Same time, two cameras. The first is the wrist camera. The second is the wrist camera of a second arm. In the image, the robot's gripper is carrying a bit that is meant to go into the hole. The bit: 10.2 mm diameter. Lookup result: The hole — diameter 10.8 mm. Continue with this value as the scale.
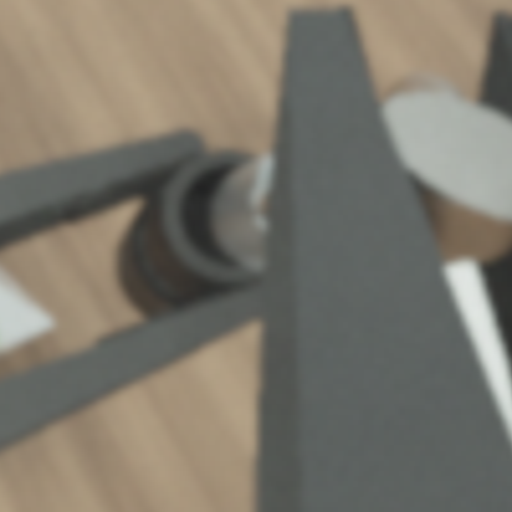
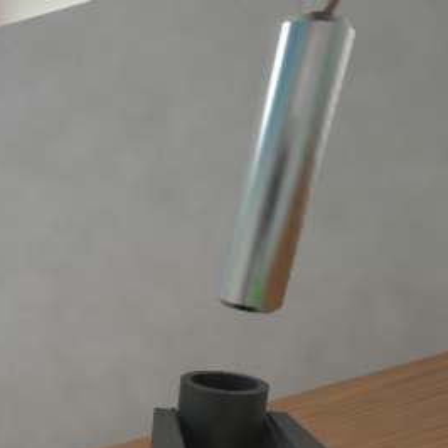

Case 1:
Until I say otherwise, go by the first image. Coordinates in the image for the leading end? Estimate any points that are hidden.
[261, 216]

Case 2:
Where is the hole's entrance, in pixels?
[230, 214]

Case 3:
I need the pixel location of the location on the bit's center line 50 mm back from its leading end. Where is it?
[352, 191]

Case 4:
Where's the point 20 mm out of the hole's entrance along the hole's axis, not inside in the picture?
[261, 184]

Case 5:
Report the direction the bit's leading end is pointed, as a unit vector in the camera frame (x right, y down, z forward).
[0.03, 0.17, 0.99]

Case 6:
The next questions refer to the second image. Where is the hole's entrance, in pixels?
[224, 381]

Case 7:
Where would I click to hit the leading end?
[247, 306]

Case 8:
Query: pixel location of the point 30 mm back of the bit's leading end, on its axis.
[299, 89]

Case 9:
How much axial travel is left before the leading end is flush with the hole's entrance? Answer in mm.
12.2 mm

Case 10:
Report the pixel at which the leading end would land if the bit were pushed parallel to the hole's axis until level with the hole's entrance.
[237, 381]

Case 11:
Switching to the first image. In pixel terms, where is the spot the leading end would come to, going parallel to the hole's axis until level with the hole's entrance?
[242, 232]

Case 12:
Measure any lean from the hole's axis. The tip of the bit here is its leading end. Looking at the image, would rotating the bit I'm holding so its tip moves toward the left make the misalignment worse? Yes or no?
No

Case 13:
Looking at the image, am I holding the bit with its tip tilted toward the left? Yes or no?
No

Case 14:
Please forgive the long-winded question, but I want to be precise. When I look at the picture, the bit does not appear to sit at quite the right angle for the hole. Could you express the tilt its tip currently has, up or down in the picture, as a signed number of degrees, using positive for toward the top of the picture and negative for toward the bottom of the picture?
+6°

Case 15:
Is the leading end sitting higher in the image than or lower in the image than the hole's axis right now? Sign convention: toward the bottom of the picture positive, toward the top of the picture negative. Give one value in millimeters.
1.9
